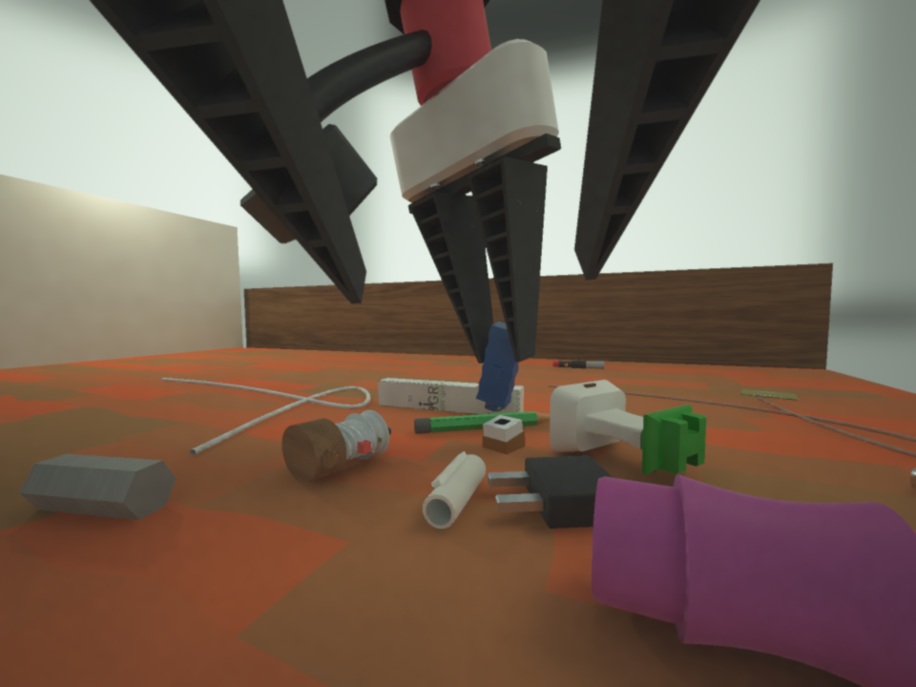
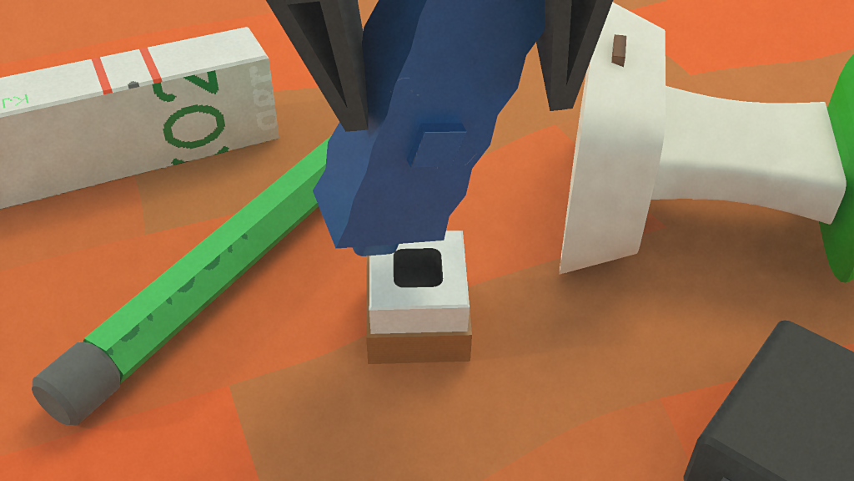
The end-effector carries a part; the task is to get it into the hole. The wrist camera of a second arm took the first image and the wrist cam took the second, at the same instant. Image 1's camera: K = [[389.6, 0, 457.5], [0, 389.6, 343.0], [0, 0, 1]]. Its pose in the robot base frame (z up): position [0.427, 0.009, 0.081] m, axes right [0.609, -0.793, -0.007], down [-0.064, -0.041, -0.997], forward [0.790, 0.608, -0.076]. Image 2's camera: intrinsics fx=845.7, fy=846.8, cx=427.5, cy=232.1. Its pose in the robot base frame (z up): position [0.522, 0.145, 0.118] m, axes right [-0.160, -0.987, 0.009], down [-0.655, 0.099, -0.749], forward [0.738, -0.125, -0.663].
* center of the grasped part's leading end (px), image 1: (491, 407)
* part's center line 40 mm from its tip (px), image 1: (504, 347)

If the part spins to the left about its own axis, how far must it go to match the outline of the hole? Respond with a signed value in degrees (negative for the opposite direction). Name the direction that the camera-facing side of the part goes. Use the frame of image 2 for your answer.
+19

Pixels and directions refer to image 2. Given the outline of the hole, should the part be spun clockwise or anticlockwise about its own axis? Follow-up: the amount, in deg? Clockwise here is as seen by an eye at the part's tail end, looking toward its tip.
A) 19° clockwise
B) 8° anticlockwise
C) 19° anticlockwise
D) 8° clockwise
A
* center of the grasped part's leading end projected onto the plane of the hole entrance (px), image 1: (492, 418)
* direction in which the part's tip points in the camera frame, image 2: [-0.31, 0.68, 0.67]
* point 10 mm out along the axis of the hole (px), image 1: (500, 406)
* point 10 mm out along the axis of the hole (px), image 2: (418, 230)

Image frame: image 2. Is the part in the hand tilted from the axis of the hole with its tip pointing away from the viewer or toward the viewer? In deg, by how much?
toward, 5°

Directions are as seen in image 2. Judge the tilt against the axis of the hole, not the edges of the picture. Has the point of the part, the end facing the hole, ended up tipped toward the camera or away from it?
Toward the camera

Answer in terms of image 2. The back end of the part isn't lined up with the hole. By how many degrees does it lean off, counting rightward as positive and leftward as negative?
+18°

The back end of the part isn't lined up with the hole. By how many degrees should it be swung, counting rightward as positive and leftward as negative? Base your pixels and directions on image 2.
-18°
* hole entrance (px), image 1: (502, 421)
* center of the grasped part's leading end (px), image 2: (369, 238)

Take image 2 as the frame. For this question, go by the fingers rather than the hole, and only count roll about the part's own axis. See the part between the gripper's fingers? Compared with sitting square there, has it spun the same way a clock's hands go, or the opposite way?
It has spun the opposite way to a clock's hands, by 20°.

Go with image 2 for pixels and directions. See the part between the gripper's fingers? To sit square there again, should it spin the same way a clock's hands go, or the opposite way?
It should spin the same way as a clock's hands, by 20°.

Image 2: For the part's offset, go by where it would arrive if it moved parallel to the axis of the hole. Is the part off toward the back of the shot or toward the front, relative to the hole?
Toward the back

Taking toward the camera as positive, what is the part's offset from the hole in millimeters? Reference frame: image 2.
-0.8 mm
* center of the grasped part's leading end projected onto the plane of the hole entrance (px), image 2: (371, 264)
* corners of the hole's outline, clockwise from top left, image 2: (392, 248), (441, 247), (443, 286), (393, 288)
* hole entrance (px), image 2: (417, 267)

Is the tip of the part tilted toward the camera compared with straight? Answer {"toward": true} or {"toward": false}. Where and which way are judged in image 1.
{"toward": false}

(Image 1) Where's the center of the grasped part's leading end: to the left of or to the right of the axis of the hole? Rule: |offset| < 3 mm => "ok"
left

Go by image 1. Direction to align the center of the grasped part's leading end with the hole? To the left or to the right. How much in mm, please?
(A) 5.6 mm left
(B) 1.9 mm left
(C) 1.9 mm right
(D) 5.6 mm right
D

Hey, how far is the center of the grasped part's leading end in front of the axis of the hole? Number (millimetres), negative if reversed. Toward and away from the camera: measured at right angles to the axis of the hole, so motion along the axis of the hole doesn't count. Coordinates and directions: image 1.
-5.8

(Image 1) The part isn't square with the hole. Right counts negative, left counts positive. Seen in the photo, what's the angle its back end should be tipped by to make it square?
16°

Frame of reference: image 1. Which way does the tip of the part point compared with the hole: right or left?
Left
